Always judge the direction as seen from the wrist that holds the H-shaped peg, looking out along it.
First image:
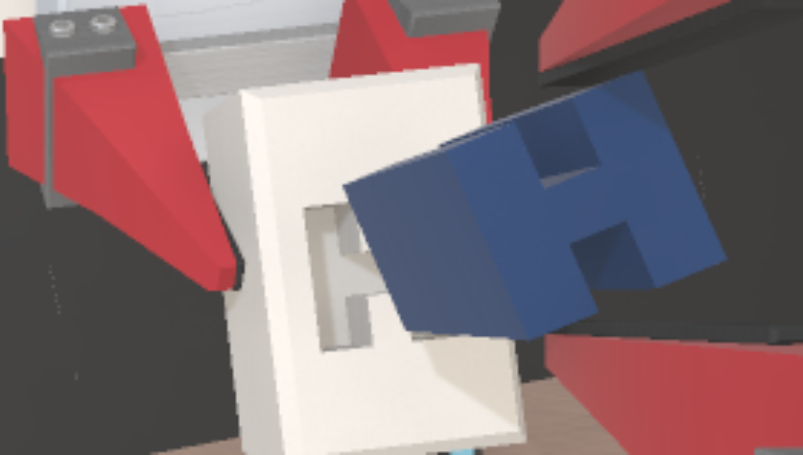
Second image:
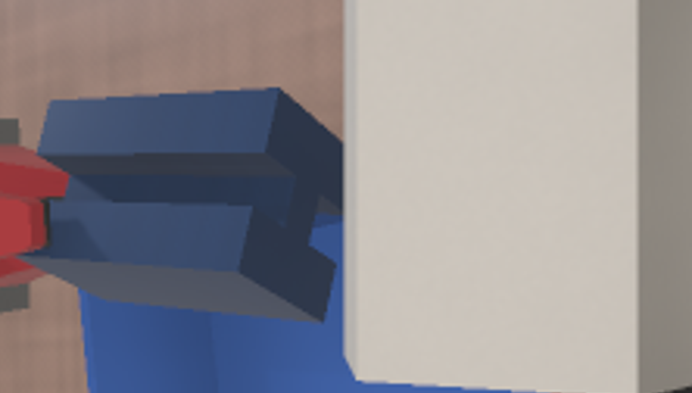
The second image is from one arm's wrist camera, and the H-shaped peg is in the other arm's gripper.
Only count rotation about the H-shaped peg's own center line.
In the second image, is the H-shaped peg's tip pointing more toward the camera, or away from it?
Toward
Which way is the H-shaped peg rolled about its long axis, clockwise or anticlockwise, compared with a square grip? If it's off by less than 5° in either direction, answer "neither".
Anticlockwise
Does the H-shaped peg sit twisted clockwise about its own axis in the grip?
No
